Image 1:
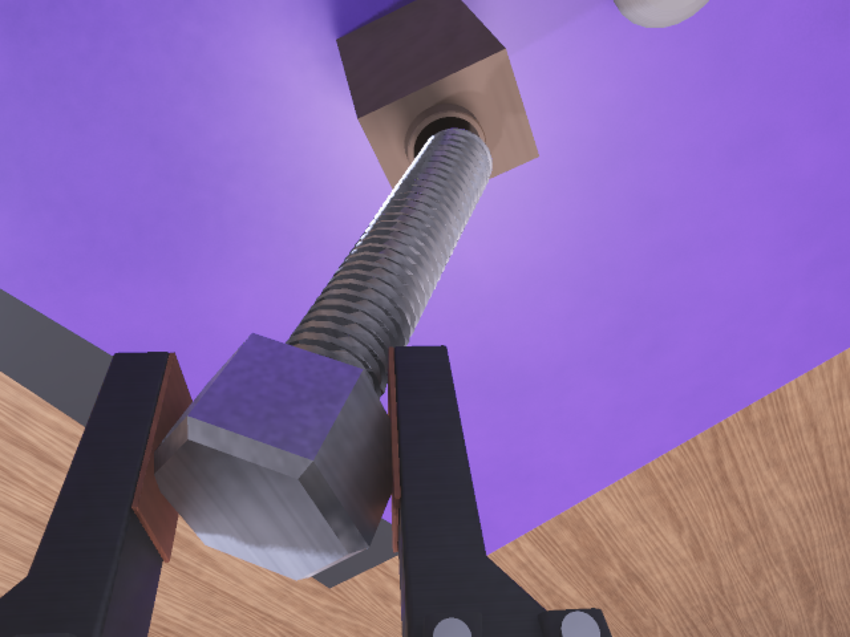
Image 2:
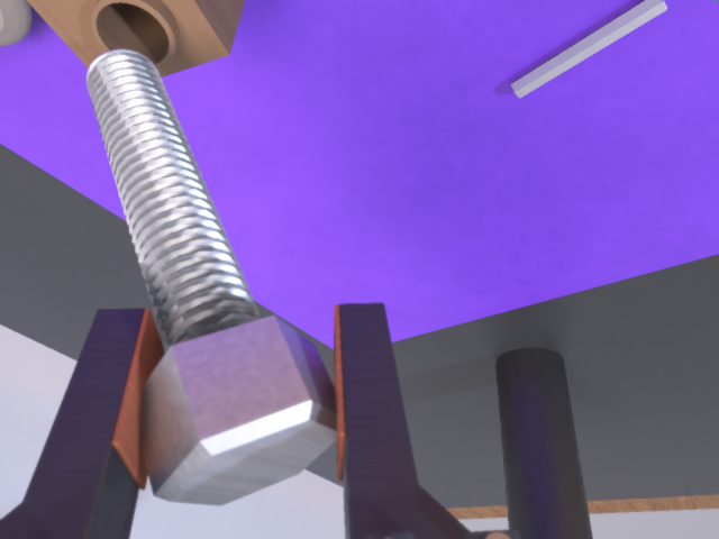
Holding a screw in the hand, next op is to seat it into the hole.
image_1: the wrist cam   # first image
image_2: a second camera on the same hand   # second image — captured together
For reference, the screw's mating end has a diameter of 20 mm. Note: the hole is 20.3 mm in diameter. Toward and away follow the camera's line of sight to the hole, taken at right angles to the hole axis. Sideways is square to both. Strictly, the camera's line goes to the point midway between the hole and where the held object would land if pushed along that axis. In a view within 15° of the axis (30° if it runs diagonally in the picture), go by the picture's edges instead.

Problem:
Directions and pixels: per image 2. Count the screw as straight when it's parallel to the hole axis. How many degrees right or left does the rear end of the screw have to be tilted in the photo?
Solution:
22° left.

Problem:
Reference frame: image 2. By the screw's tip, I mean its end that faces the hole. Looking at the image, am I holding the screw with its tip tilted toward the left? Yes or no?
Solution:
Yes

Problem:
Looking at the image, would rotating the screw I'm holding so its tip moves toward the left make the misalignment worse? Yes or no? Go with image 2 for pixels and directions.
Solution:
Yes

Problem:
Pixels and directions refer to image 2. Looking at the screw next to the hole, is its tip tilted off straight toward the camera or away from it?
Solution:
Its tip is tilted off away from the camera.

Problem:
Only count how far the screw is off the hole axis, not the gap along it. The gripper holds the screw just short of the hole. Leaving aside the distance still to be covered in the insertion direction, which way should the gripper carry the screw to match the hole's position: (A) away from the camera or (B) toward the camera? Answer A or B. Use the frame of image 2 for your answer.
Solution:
B

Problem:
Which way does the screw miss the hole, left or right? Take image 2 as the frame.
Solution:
right

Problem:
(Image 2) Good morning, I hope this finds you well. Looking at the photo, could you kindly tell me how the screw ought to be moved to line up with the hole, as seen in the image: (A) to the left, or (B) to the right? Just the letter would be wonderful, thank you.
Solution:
A
